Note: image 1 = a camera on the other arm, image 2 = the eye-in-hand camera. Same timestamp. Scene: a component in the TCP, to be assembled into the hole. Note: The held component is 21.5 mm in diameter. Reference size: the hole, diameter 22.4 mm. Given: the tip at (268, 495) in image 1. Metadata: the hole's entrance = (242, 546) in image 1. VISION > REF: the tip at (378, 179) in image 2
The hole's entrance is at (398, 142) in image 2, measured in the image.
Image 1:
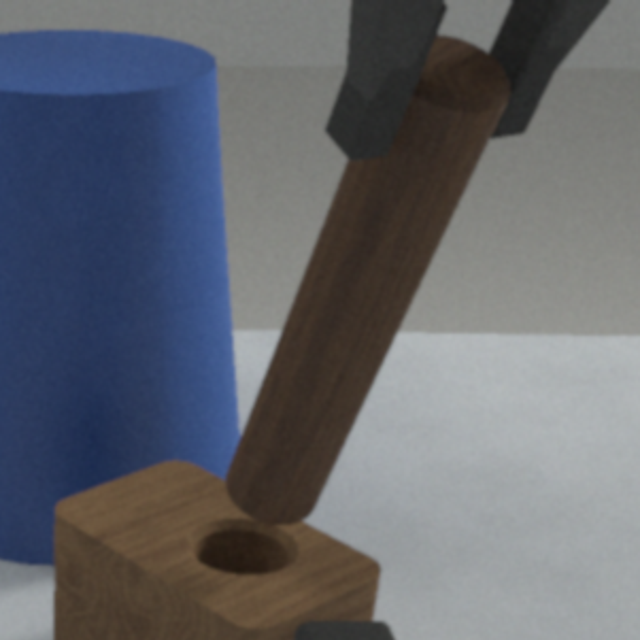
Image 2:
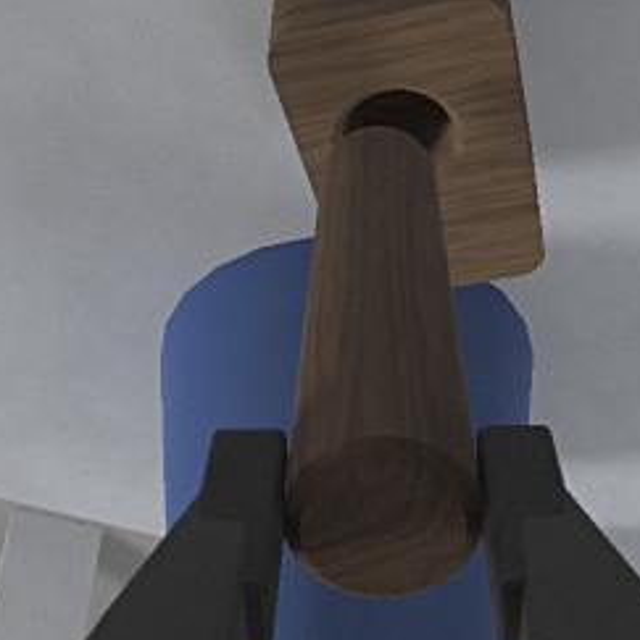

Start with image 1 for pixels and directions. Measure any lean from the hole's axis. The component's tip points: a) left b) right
a
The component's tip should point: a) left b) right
b
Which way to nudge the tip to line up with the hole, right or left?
left
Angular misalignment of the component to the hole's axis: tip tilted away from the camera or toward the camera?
away
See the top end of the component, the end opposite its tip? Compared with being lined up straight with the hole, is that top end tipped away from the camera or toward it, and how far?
Toward the camera, 18 degrees.
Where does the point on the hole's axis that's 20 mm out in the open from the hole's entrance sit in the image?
(249, 469)
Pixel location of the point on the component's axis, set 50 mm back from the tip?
(338, 331)
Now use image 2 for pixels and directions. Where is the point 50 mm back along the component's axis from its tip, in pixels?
(380, 290)
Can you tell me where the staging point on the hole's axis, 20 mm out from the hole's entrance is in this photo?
(399, 211)
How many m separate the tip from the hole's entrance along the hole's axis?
0.0139 m
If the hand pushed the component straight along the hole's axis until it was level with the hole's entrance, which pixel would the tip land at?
(378, 131)
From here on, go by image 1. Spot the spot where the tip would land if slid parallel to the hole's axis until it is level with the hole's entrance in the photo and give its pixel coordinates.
(262, 547)
